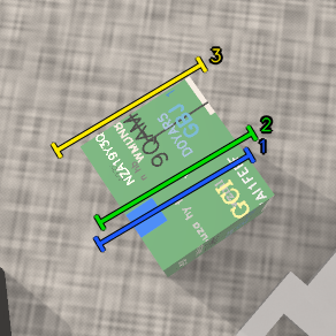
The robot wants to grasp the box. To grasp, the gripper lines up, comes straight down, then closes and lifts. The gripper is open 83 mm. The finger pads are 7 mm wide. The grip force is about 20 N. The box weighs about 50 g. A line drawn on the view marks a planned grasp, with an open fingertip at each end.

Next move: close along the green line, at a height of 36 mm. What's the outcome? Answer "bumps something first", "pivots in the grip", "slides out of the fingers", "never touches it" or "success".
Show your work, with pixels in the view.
Open fingertips: (100, 222) and (252, 133)
Way in: clear.
The fingers overlap it by 15 mm from their tips.
Width at the pads: 59 mm
Once gripped, the pads press on it head-on.
Weight: about 50 g
Center of mass: (178, 182), 1 mm horizontally from the middle of where it's gripped
The pads can hold that.
Answer: success
